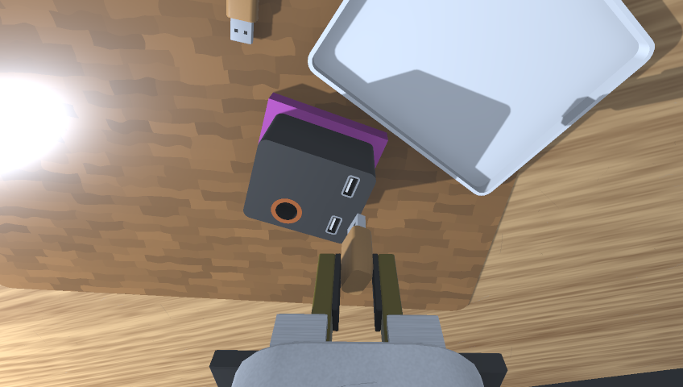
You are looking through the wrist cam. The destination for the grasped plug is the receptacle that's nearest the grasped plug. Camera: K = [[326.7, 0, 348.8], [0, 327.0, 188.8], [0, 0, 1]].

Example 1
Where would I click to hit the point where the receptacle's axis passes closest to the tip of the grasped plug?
(349,214)

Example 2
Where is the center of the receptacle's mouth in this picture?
(350,186)

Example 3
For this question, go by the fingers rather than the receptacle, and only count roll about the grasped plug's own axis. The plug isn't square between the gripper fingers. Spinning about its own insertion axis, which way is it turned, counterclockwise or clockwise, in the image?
clockwise

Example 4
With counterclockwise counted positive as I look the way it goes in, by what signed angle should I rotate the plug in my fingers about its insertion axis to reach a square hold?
26.0°

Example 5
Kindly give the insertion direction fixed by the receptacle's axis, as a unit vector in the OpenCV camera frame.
[0.03, -0.54, 0.84]

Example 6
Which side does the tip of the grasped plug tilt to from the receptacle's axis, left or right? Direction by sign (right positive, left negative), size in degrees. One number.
-0.6

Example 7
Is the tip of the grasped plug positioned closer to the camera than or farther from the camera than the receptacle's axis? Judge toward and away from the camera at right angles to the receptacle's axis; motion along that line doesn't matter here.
Farther

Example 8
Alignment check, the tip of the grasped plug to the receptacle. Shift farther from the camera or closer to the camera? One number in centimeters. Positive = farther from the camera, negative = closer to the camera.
-0.54

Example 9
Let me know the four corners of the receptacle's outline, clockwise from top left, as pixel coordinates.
(350,176), (358,179), (350,196), (342,194)

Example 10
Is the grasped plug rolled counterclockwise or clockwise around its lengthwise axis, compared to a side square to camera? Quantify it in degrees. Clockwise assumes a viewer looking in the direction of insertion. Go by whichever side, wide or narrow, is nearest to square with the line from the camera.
Clockwise, 26.6°

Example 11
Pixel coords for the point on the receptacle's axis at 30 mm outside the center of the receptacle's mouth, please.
(349,219)

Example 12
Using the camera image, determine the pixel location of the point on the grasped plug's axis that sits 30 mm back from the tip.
(356,265)

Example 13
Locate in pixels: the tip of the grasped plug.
(356,222)

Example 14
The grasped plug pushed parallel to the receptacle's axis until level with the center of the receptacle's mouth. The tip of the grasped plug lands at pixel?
(356,194)
